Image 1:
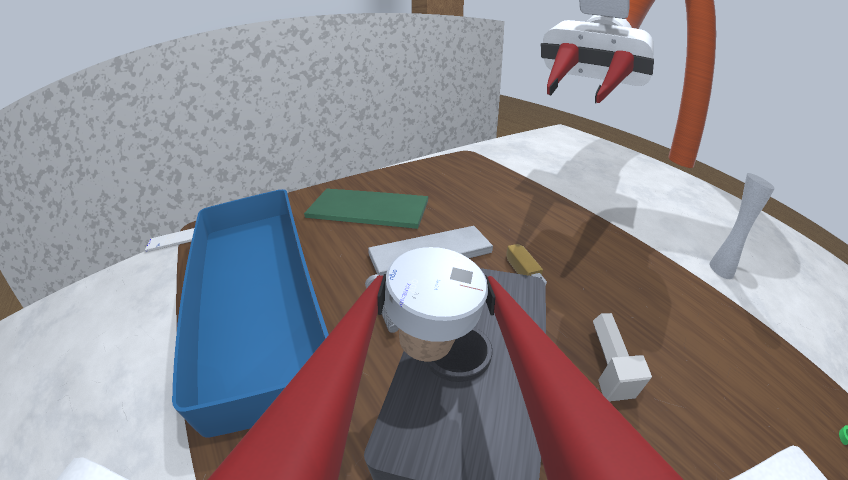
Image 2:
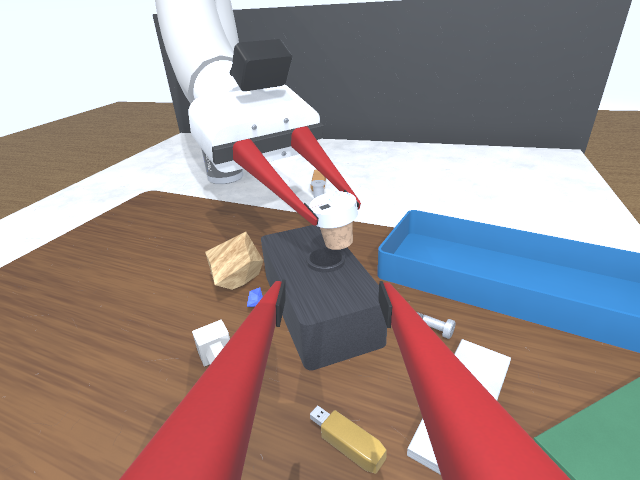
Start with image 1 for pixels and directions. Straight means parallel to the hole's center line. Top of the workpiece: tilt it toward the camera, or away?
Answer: Away
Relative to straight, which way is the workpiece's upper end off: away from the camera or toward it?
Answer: Its upper end is off toward the camera.
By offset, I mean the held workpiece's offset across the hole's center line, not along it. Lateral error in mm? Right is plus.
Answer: -15.4 mm
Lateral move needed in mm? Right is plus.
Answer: 15.4 mm
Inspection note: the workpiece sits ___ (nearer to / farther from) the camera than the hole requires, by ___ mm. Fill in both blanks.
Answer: Nearer to, 2.8 mm
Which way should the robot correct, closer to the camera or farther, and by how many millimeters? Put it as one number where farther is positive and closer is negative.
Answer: +2.8 mm
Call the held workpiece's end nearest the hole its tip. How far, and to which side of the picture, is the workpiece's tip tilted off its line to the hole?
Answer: 6.4° to the left
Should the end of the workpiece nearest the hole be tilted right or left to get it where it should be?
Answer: right
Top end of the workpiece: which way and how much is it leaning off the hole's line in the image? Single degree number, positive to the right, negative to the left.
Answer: 6.4°
